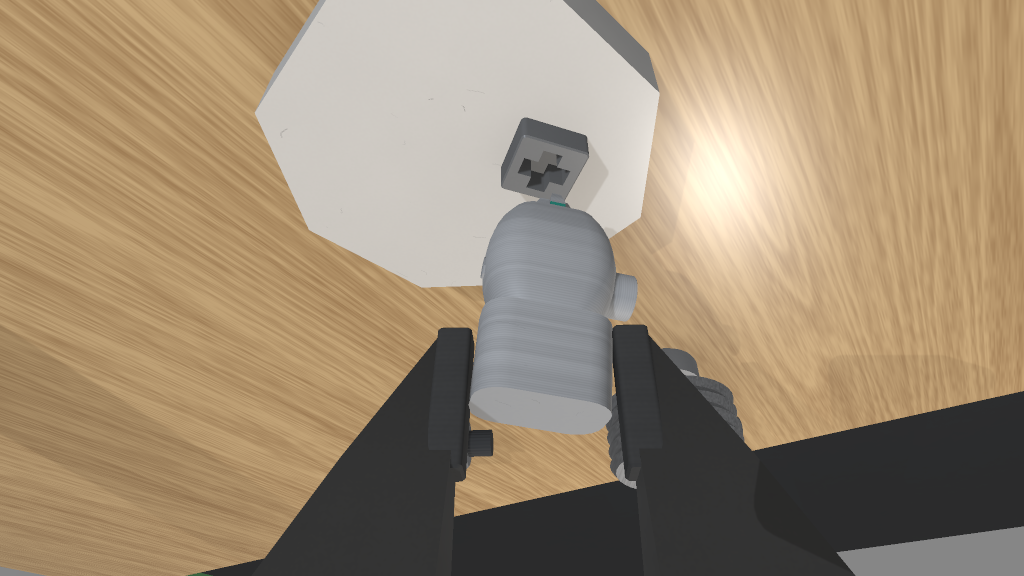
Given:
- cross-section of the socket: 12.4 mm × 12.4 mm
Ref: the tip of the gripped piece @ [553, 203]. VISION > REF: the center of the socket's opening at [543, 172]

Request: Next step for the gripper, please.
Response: Tilt the gripped piece's tail end 5° right and 3° closer to the camera, pivoting on its tip. Roll it 8° clockwise, as seen from its tail end. Move the gripped piece 1.8 mm left and 1.1 mm closer to the camera. Then guide it straight in.

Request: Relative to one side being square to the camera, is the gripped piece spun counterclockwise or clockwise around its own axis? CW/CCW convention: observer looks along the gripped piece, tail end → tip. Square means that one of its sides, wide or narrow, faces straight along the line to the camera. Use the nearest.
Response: Clockwise

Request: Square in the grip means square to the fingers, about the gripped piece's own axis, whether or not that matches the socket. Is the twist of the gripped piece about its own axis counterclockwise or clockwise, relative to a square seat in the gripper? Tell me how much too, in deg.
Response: Clockwise, 14°

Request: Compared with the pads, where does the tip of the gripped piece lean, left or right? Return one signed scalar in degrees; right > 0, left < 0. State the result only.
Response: +4
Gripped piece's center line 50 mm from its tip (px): [540, 391]
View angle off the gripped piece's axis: 46°
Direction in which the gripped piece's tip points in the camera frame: [0.09, -0.81, 0.58]
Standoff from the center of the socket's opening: 10.5 mm
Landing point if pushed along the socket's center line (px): [551, 175]
